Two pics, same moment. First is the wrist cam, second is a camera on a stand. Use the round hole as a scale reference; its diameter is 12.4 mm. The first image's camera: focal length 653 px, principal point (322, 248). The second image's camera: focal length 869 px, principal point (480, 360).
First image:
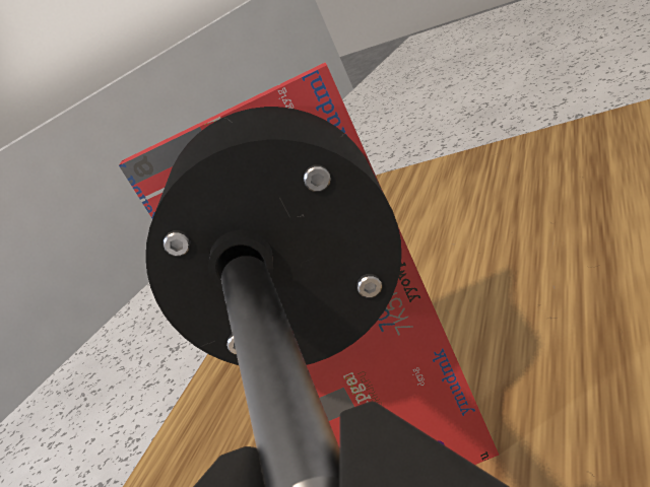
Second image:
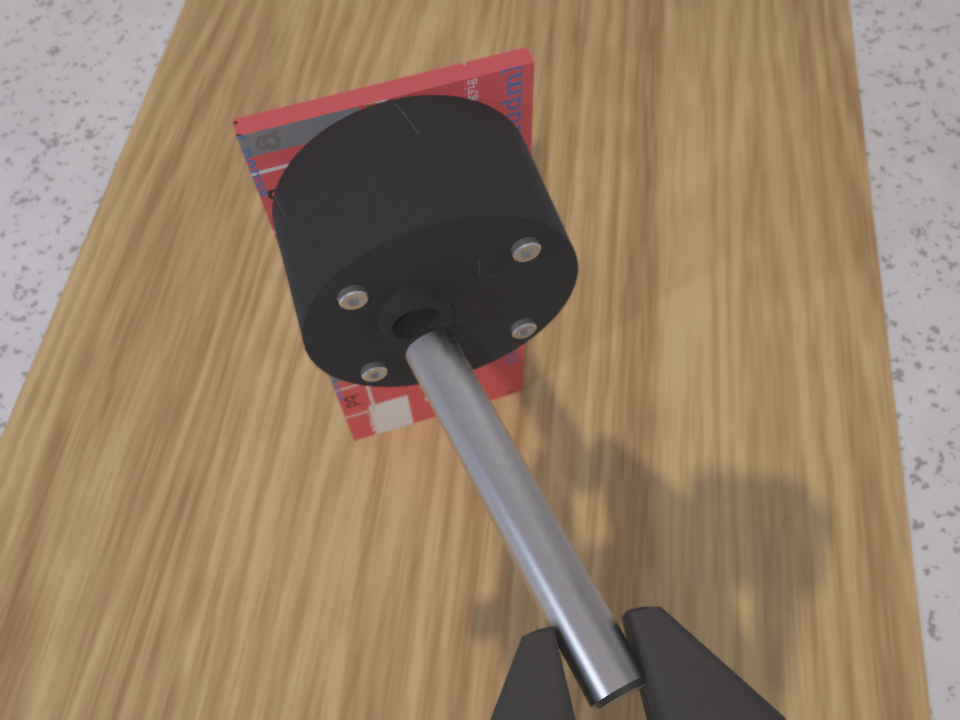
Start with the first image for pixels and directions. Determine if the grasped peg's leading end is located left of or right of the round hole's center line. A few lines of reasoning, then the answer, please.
Leading end at (244, 276), round hole at (241, 267)
Gap along the axis ≈ 5.0 mm
Pushed straight in, it lands at (245, 268)
Its miss has a component of 4.1 px right
Scale that way ≈ 3.86 px/mm
Offset = 4.1 / 3.86 = 1.1 mm
So: right
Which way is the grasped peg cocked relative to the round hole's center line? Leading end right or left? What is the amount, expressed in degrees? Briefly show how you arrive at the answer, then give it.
Leading end at (244, 276)
50 mm back along its center line: (276, 378)
If it were straight, that would be at (240, 400)
The difference has a component of 34.3 px right
At about 5.45 px/mm, that's 34.3 / 5.45 = 6.3 mm
Its rear end leans asin(6.3 / 50) = 7° that way, so its leading end points left
So: left, 7 degrees
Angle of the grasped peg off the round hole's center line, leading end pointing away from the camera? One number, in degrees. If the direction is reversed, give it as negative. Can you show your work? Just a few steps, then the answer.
Leading end at (244, 276)
50 mm back along its center line: (276, 378)
If it were straight, that would be at (240, 400)
The difference has a component of 20.3 px toward the camera
At about 4.44 px/mm, that's 20.3 / 4.44 = 4.6 mm
Its rear end leans asin(4.6 / 50) = 5° that way, so its leading end points away from the camera
So: 5
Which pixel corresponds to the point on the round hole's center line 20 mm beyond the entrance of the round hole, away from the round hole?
(239, 305)
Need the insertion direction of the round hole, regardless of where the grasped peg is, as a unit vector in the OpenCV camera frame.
[-0.09, -0.42, 0.90]
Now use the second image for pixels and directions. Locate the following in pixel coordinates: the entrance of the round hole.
(418, 325)
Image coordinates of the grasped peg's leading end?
(427, 343)
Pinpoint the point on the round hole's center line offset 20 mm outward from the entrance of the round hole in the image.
(442, 398)
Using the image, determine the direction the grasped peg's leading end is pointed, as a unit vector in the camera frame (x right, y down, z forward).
[-0.45, -0.77, 0.46]
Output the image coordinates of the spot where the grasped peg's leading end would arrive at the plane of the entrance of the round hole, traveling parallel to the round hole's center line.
(421, 325)
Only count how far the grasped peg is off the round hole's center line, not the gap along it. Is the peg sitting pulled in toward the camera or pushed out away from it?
Pushed out away from the camera, 0.7 mm.
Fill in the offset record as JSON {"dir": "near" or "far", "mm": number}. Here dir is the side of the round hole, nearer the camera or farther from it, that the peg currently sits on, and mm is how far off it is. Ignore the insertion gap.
{"dir": "far", "mm": 0.7}
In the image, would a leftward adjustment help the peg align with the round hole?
Yes
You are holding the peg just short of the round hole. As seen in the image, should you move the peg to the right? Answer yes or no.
No
